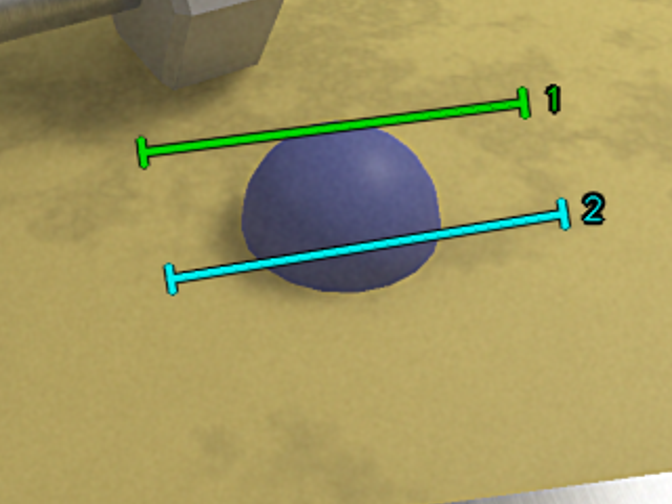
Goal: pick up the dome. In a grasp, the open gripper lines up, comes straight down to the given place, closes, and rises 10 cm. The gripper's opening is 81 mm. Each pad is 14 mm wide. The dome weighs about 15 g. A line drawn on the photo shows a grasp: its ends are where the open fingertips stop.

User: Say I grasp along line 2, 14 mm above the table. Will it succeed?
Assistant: No
